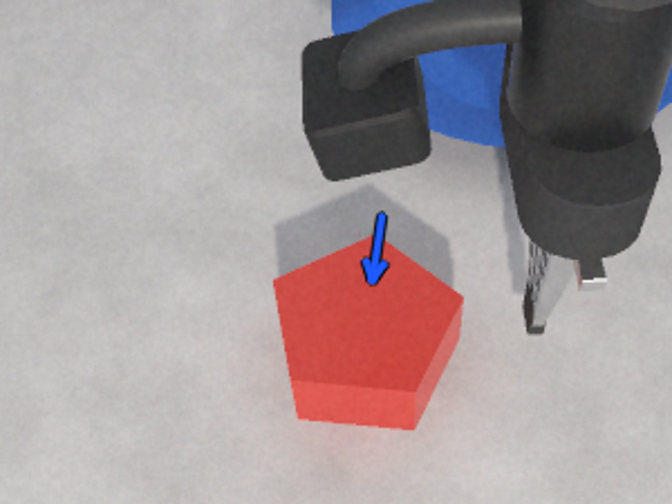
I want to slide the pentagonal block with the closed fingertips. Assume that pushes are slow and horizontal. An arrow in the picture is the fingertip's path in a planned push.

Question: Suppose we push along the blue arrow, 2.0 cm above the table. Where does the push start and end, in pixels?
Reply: From (382, 216) to (372, 280)

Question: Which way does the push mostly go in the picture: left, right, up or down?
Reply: down

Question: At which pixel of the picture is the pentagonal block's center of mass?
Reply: (364, 336)

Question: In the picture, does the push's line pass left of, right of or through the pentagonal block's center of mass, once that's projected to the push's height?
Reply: Through it

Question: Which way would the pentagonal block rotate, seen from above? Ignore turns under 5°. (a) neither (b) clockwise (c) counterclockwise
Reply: a
